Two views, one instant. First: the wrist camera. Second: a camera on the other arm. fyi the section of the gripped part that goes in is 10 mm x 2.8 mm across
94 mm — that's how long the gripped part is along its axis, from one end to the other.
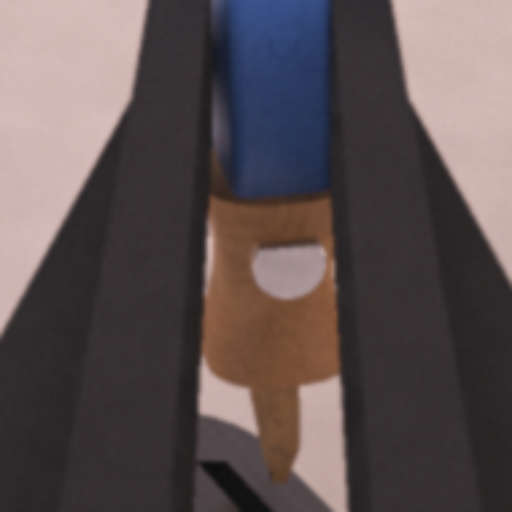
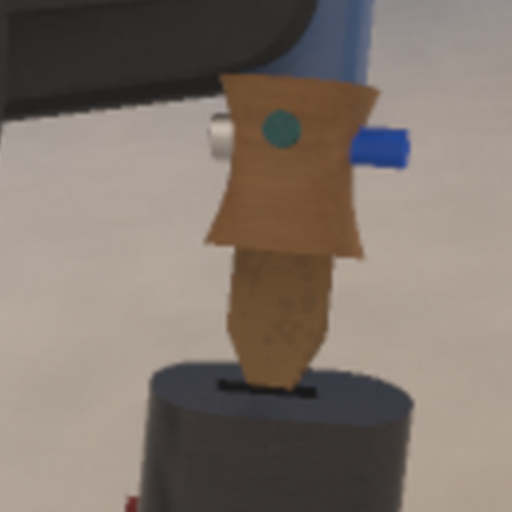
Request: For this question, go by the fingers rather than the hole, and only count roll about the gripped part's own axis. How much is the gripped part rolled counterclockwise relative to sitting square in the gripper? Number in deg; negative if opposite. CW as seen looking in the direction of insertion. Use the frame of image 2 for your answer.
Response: 11
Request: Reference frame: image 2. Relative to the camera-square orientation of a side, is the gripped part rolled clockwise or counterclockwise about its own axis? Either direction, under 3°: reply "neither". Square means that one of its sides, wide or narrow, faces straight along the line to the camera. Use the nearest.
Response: Clockwise
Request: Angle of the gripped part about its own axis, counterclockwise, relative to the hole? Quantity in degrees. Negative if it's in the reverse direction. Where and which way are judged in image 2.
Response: -18
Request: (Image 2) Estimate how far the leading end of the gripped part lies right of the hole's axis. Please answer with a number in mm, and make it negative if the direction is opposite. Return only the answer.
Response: 0
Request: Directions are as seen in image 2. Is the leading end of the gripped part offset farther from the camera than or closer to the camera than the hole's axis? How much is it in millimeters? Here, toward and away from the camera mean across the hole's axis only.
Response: Closer, 4 mm
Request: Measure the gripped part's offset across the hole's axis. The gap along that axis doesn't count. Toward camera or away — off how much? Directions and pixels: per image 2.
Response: 4 mm toward the camera.
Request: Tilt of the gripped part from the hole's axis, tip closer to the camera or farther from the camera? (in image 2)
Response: Closer
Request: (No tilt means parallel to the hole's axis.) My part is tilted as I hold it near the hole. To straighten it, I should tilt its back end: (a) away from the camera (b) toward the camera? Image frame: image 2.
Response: b
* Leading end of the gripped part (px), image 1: [275, 469]
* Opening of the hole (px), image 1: [236, 489]
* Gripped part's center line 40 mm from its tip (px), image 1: [269, 70]
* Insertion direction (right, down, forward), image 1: [-0.25, 0.95, 0.19]
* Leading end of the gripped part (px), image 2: [271, 385]
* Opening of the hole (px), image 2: [266, 389]
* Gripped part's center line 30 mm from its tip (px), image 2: [299, 93]
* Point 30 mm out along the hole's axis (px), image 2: [295, 108]
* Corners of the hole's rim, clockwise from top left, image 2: [216, 379], [316, 387], [318, 399], [216, 391]
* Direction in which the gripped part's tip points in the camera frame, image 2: [-0.10, 0.99, -0.14]
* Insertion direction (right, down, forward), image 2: [-0.10, 0.98, 0.15]
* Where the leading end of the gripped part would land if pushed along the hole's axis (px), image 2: [269, 402]
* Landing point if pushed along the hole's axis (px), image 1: [270, 487]
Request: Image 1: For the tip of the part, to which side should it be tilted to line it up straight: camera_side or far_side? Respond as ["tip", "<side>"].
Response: ["tip", "camera_side"]
